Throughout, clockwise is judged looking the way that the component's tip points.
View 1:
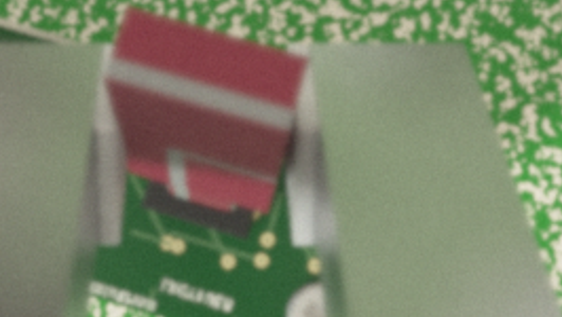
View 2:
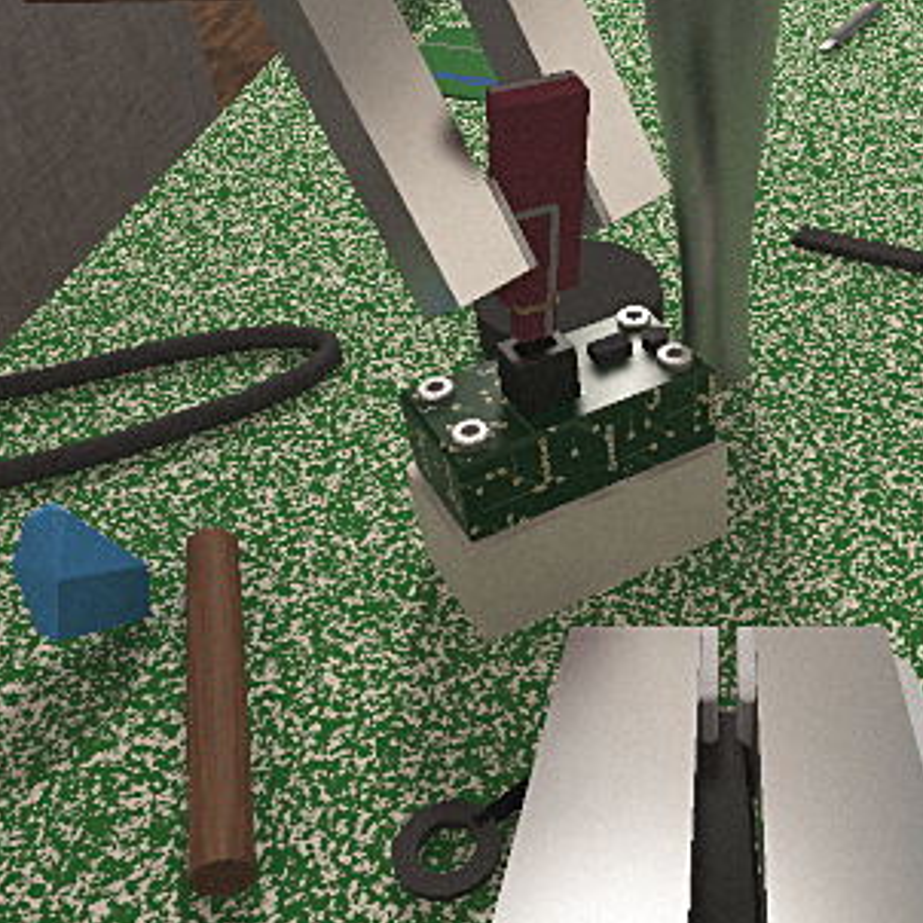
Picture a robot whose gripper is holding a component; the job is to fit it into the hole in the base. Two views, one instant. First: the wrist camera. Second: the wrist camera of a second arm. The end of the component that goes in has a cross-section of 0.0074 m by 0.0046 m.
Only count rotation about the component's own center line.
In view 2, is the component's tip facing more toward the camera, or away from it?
Away

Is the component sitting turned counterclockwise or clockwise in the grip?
Clockwise
